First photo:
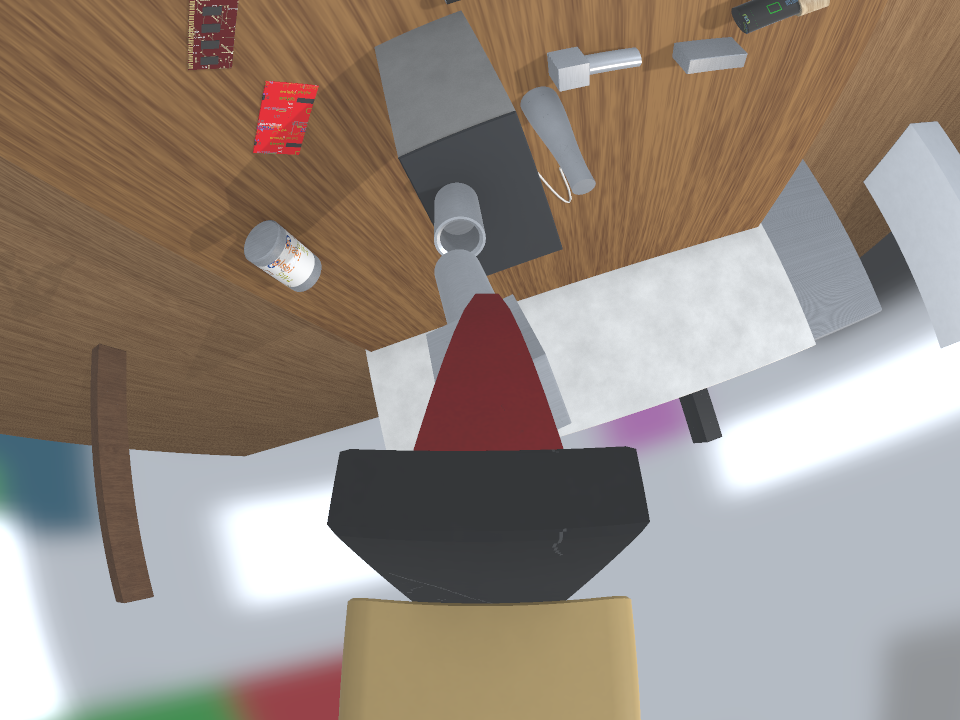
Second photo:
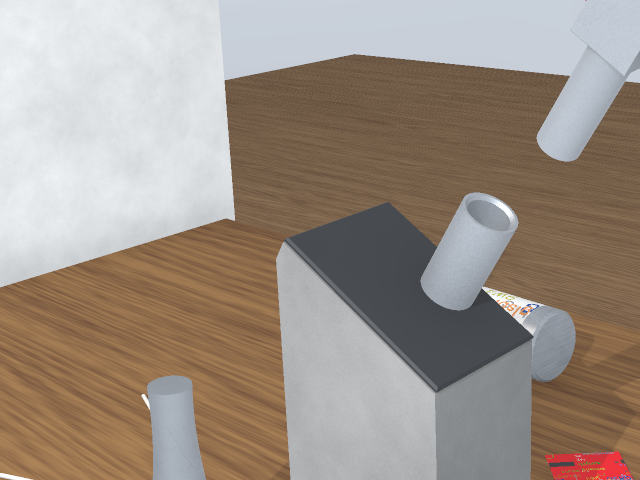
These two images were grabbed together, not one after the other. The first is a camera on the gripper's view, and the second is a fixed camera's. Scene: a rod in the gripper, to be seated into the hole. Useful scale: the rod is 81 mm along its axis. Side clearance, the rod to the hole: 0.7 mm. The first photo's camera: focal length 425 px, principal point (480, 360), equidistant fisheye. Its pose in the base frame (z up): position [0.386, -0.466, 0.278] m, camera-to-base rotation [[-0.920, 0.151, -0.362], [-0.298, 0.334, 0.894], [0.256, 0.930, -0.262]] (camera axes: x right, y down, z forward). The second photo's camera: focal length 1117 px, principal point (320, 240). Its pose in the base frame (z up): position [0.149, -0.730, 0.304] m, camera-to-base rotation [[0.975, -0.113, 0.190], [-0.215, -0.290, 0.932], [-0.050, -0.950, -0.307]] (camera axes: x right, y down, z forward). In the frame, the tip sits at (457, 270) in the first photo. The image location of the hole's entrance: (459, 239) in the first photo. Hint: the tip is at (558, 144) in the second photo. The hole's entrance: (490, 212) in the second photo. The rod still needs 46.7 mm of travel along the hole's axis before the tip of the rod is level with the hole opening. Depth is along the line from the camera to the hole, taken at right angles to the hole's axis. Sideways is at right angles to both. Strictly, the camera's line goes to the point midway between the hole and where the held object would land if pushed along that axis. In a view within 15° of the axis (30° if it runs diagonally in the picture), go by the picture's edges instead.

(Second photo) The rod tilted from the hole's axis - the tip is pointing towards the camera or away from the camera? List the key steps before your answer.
If it were straight, the rod would be seen about 63° from end-on
It's seen about 53° from end-on
Its tail end leans 63 - 53 = 10° towards the camera, so its tip points away from the camera
So: away

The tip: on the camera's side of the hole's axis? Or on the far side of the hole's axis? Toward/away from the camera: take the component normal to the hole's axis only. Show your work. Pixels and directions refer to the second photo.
The second photo: tip at (558, 144), hole at (490, 212)
The first photo: tip at (457, 270), hole at (459, 239)
Let g be the gap along the axis, d the offset away from the second photo's camera, and s the offset to the right in the second photo
s ≈ 10.3 mm
In the second photo it looks 36.4 mm out along the axis: 0.85 g + 0.53 d - 0.01 s = 36.4
In the first photo it looks -2.1 mm across the axis (right is positive): -0.76 d - 0.64 s = -2.1
Solving: g = 46.6 mm, d = -5.9 mm
So: camera's side

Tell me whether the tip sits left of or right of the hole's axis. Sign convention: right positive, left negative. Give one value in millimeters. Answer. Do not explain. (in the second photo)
10.3
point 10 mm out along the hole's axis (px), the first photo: (460, 249)
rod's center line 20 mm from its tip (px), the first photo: (466, 294)
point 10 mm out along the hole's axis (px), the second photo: (500, 194)
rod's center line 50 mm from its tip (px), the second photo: (615, 48)
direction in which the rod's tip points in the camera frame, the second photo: [-0.26, 0.64, 0.73]
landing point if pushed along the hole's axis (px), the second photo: (508, 230)
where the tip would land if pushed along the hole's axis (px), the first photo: (453, 219)
